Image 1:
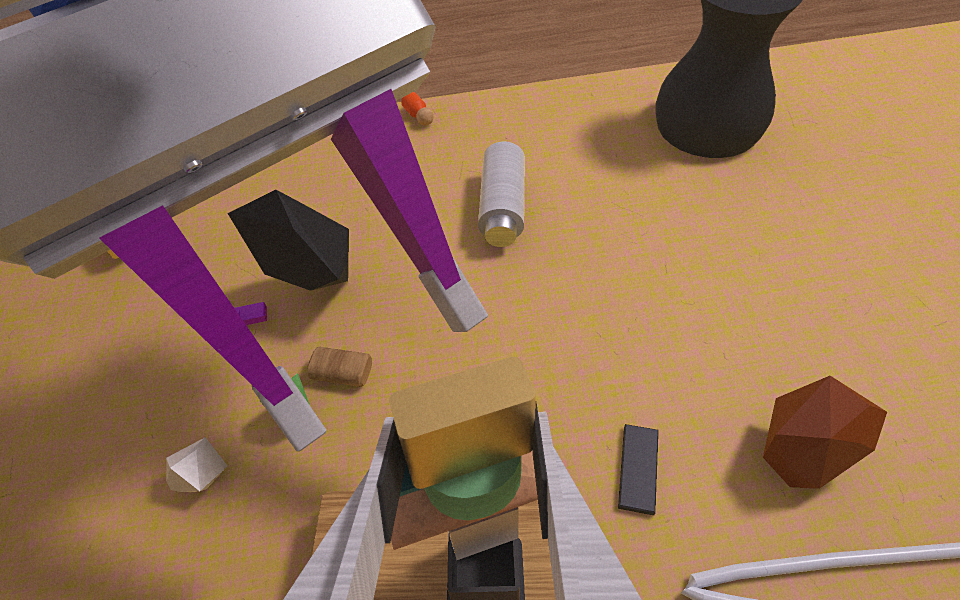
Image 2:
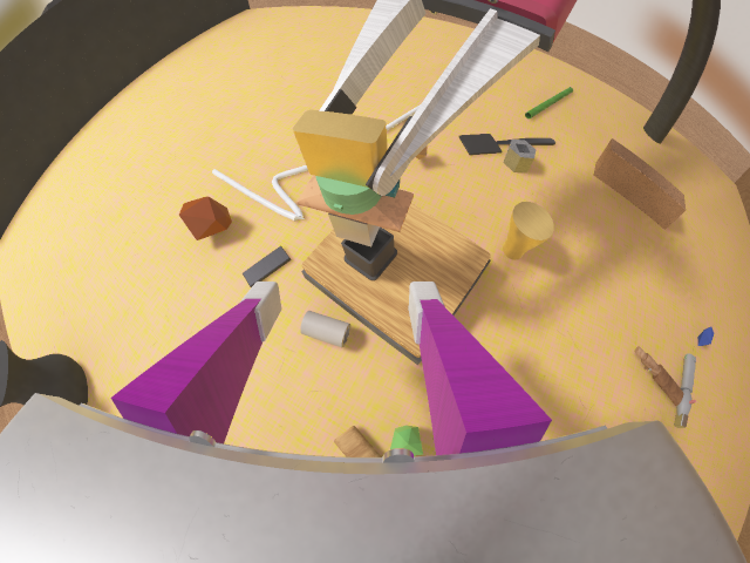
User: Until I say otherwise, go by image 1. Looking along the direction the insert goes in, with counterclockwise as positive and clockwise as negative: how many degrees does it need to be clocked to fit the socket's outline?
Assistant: -18°
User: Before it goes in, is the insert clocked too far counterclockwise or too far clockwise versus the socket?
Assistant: counterclockwise
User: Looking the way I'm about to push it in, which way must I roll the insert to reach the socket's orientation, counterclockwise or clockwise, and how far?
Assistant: Clockwise, 18°.
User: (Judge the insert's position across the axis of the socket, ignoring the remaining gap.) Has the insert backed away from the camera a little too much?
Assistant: Yes
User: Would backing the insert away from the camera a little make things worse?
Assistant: Yes
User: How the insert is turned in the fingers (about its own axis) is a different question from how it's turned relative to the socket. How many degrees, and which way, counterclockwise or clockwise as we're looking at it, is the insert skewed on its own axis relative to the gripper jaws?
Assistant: 18 degrees counterclockwise
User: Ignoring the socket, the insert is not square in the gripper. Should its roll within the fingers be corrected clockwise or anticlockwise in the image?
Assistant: Clockwise
